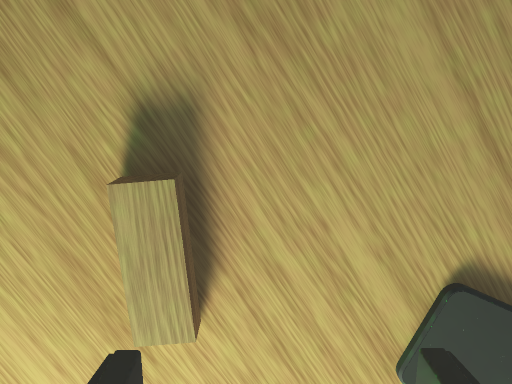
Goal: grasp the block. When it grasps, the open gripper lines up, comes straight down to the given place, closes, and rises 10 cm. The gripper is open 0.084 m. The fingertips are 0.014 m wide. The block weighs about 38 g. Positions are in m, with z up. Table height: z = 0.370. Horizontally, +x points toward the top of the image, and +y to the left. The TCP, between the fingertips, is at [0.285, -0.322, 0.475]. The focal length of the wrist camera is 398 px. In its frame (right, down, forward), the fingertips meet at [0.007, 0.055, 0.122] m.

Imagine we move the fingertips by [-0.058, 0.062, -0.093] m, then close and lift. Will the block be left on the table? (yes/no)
yes

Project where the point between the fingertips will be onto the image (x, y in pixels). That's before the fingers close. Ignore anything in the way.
[159, 352]

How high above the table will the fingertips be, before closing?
0.012 m

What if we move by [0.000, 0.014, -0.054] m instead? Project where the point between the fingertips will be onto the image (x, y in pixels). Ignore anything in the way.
[240, 290]

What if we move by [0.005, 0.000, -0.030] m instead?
[274, 309]

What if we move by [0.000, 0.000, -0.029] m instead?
[274, 321]

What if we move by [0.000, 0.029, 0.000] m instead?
[186, 372]

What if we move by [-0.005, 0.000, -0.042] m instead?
[273, 314]

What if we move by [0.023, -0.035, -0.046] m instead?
[358, 246]

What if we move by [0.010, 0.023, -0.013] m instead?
[210, 320]
